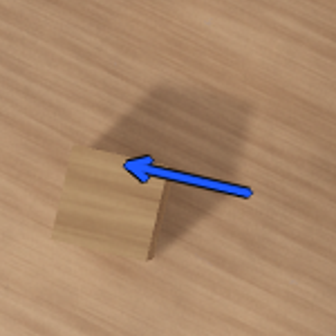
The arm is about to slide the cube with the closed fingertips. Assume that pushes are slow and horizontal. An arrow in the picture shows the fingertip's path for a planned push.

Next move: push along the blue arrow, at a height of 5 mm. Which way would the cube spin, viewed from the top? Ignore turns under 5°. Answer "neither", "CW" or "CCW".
CCW
